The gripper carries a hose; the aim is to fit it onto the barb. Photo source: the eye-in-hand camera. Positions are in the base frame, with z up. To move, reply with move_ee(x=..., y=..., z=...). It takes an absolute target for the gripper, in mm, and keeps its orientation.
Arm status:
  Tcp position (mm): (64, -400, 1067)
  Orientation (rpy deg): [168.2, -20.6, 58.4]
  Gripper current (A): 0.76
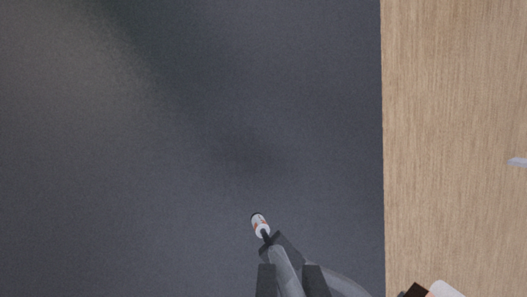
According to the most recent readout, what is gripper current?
0.76 A
